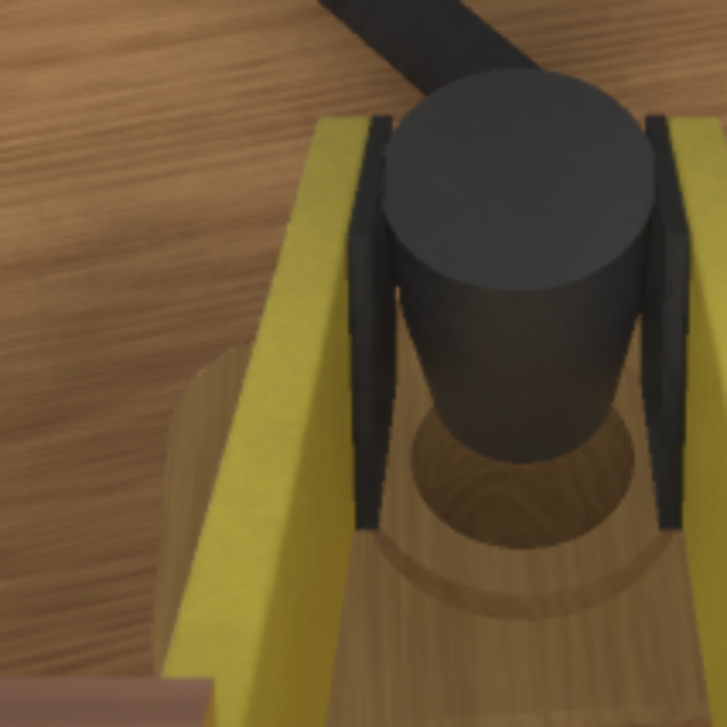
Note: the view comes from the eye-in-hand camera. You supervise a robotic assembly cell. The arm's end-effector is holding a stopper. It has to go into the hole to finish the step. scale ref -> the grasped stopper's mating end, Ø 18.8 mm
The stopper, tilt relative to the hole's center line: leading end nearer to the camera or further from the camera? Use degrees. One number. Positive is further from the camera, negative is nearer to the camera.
9
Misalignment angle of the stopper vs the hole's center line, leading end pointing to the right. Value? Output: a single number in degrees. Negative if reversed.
1
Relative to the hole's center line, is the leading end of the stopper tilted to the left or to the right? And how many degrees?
Right, 1°
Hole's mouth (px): (522, 455)
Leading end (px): (523, 380)
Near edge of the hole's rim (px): (522, 549)
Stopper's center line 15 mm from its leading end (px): (520, 278)
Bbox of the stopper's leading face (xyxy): [431, 303, 616, 463]
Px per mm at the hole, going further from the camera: 9.4
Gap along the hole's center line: 10 mm
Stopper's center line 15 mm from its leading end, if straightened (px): (523, 255)
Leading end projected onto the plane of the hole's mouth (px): (523, 455)
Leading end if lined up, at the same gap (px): (522, 381)
